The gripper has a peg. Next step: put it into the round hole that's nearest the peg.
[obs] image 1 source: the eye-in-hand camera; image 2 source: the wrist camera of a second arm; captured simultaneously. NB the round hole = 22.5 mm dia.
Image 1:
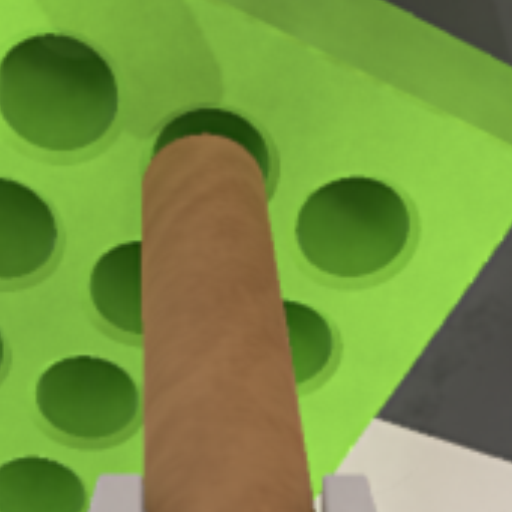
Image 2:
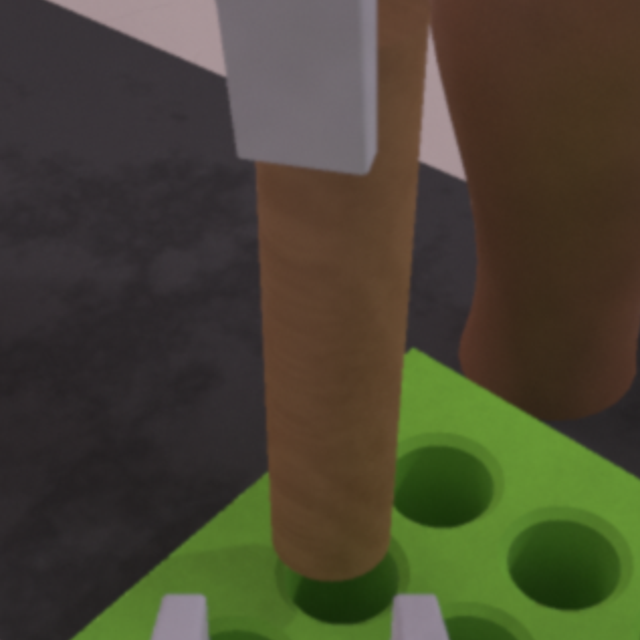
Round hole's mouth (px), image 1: [210, 168]
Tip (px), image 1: [203, 192]
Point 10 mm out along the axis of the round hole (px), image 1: [209, 194]
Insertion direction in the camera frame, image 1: [-0.01, -0.66, 0.75]
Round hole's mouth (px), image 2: [342, 571]
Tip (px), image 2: [330, 534]
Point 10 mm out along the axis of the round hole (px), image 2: [342, 540]
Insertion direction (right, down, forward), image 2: [0.02, 0.57, 0.82]
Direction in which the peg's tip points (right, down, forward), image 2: [0.00, 0.61, 0.79]
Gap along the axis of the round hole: 12.6 mm
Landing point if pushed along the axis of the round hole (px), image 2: [331, 574]
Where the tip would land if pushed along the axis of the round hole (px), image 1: [204, 159]
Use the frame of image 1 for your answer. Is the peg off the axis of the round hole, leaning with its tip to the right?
No
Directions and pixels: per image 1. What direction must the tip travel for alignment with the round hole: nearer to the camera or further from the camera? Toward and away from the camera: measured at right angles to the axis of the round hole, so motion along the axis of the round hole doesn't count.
Further
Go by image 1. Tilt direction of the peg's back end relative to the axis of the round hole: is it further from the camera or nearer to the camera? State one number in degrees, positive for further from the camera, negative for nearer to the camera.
0
